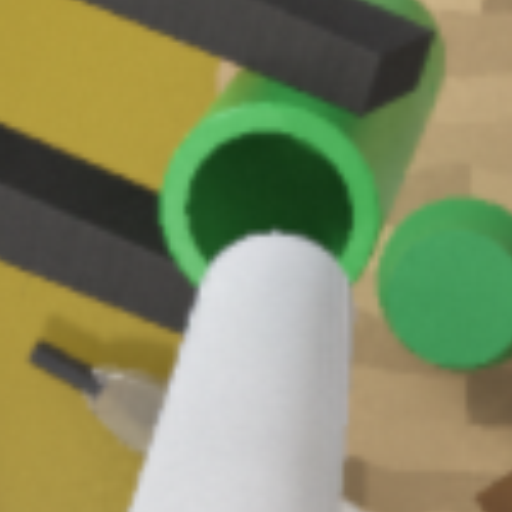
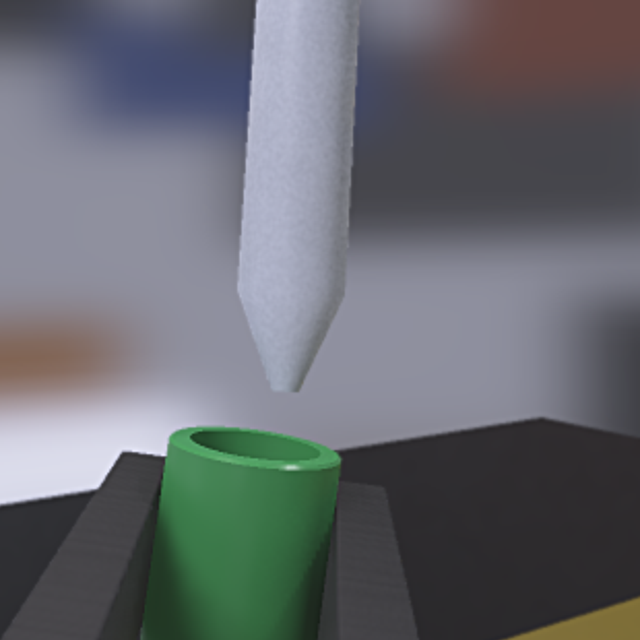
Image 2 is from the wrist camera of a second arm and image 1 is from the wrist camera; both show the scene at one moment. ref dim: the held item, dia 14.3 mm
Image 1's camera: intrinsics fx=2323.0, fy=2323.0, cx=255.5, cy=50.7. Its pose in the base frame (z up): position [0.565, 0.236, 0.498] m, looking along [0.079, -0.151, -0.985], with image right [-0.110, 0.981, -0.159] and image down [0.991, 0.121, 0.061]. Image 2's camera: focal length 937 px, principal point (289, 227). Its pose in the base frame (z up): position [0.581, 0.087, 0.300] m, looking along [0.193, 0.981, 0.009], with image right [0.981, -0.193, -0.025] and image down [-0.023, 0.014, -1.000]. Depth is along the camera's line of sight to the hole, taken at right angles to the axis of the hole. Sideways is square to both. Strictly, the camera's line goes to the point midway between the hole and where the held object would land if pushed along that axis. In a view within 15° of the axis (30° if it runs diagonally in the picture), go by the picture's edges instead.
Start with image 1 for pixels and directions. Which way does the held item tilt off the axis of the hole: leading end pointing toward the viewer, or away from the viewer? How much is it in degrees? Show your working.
If it were straight, the held item would be seen about 21° from end-on
It's seen about 16° from end-on
Its tail end leans 21 - 16 = 5° toward the viewer, so its leading end points away from the viewer
Answer: 5° away

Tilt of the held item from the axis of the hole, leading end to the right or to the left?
left

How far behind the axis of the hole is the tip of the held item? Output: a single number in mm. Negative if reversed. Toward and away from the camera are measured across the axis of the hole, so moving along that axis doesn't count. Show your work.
Image 1: leading end at (283, 271), hole at (268, 212)
Image 2: leading end at (285, 391), hole at (255, 444)
Let g be the gap along the axis, d the offset away from image 1's camera, and s the offset to the right in image 1
s ≈ 4.0 mm
In image 1 it looks 4.1 mm out along the axis: 0.33 g + 0.94 d - 0.02 s = 4.1
In image 2 it looks 7.2 mm out along the axis: 0.98 g - 0.04 d + 0.18 s = 7.2
Solving: g = 6.7 mm, d = 2.1 mm
Answer: 2.1
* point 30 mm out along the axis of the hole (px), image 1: (209, 314)
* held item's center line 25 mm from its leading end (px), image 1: (268, 352)
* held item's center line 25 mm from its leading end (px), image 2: (296, 202)
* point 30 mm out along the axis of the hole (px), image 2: (287, 210)
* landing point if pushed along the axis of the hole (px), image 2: (278, 442)
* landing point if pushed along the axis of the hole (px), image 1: (294, 250)
